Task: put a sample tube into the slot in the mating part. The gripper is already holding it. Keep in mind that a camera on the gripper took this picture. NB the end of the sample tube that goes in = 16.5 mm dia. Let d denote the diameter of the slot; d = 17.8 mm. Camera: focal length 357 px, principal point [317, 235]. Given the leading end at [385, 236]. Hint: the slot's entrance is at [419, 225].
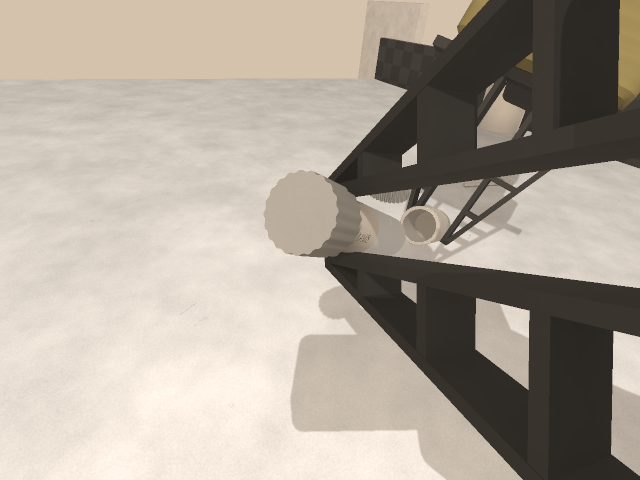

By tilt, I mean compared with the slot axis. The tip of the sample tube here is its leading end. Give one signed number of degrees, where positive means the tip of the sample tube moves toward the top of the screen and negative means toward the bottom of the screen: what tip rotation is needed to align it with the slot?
6
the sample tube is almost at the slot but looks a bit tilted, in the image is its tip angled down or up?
its tip is angled down.
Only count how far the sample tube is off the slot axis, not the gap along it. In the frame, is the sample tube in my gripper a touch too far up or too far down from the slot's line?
down
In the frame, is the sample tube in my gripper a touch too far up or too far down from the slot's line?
down
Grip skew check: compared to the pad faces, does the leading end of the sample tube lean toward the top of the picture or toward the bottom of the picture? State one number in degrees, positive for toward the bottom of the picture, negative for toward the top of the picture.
6
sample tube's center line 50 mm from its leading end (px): [333, 221]
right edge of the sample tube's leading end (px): [404, 236]
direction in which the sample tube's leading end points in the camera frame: [0.47, 0.08, 0.88]
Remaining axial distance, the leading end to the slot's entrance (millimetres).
Hard to tell from nearly end-on: roughly 47 to 68 mm. A side view would help.
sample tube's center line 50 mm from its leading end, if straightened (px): [334, 241]
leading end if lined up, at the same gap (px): [391, 226]
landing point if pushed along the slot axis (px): [415, 233]
